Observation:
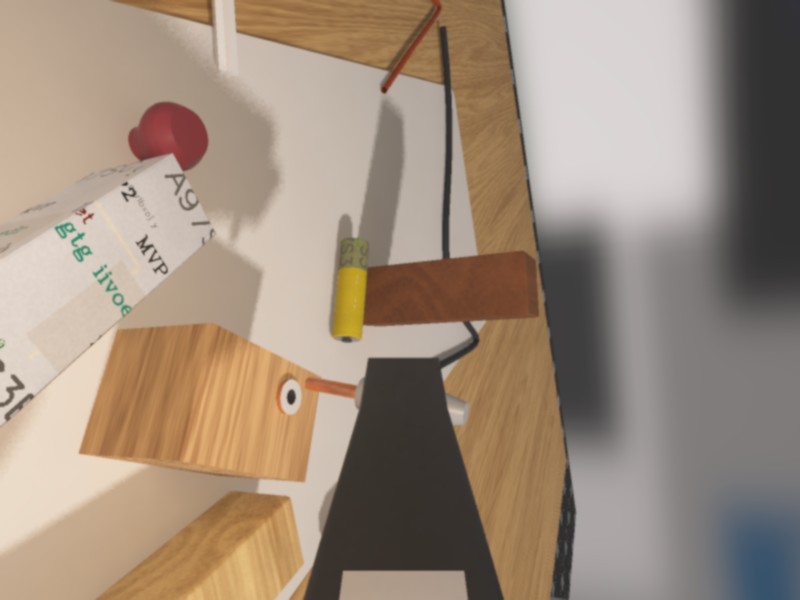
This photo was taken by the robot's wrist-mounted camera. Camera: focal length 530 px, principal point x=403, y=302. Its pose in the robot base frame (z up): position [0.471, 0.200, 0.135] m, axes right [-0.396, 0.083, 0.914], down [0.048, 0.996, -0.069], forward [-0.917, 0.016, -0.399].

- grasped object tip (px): x=306, y=382
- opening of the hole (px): x=291, y=397
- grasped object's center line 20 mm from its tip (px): x=368, y=394
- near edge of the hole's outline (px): x=286, y=397
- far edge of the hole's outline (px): x=295, y=396
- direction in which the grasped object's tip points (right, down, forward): [-0.93, -0.12, 0.34]
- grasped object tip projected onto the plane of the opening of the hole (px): x=288, y=382
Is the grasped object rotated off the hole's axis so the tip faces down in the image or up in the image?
up
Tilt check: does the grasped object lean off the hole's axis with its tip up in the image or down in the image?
up
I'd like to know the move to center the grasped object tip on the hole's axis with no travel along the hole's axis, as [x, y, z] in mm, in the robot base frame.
[-0.7, 4.5, 0.0]
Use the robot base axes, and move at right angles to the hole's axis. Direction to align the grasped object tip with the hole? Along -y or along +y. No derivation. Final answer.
+y
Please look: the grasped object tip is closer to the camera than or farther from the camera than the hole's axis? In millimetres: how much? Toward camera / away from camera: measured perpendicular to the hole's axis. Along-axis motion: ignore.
1.6 mm closer
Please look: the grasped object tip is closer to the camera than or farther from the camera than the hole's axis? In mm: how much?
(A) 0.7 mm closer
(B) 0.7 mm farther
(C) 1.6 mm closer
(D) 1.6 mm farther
C
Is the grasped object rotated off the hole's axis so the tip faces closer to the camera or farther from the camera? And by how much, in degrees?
5° closer
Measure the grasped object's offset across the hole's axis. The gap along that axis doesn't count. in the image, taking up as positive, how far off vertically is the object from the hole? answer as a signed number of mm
+4.3 mm
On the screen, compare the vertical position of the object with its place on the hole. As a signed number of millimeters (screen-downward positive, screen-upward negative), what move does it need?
+4.3 mm
